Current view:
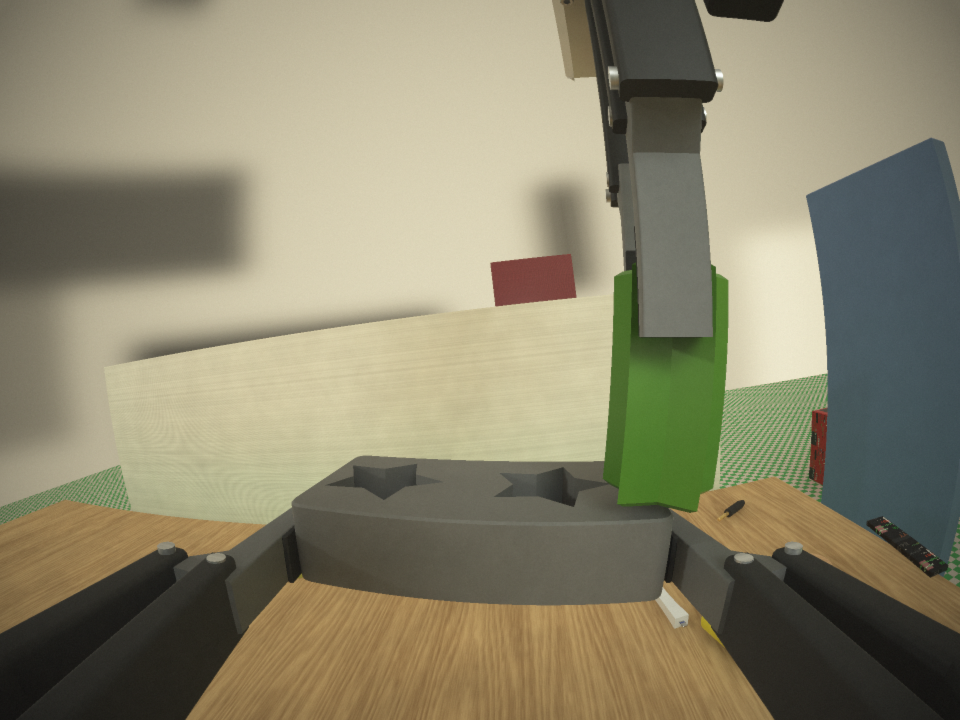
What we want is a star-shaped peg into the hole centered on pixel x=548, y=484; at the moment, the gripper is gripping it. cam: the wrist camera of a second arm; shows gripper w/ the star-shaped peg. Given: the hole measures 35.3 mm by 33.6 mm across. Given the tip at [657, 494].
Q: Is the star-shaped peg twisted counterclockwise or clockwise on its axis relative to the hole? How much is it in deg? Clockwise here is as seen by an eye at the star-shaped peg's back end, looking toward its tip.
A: counterclockwise, 1 degree
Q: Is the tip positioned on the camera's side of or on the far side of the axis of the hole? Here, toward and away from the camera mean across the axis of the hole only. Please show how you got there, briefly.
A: Tip at [657, 494], hole at [548, 484]
Gap along the axis ≈ 3.4 mm
Pushed straight in, it lands at [655, 507]
Its miss has a component of 18.9 px towards the camera
Scale that way ≈ 1.29 px/mm
Offset = 18.9 / 1.29 = 14.7 mm
Final answer: camera's side
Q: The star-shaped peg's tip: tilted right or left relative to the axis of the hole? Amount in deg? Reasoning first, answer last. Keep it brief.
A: Tip at [657, 494]
30 mm back along its center line: [669, 373]
If it were straight, that would be at [664, 373]
The difference has a component of 4.8 px right
At about 4.06 px/mm, that's 4.8 / 4.06 = 1.2 mm
Its back end leans asin(1.2 / 30) = 2° that way, so its tip points left
Final answer: left, 2 degrees
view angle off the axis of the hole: 71 degrees
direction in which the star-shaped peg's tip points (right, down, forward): [-0.03, 1.00, 0.05]
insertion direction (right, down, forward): [0.00, 1.00, 0.04]
